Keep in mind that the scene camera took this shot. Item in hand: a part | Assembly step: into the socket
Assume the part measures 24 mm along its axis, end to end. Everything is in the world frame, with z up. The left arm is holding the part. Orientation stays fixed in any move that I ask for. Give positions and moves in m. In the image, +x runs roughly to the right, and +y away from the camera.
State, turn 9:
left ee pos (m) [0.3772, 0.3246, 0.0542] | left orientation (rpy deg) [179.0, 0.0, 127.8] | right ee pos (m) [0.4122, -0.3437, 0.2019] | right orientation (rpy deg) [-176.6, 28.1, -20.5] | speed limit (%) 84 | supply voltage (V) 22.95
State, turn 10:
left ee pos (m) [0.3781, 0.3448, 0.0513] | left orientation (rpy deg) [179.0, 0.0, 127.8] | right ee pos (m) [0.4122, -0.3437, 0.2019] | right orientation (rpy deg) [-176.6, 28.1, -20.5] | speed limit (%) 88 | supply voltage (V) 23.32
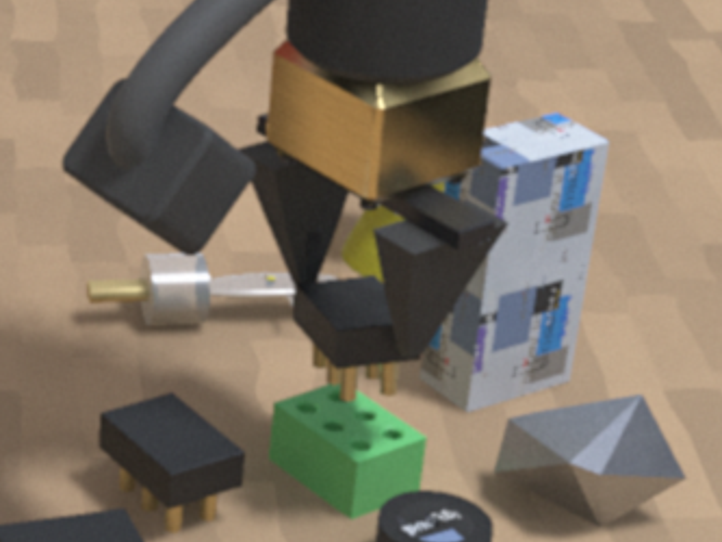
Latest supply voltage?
23.32 V
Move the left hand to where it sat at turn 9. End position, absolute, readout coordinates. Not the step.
[0.3772, 0.3246, 0.0542]
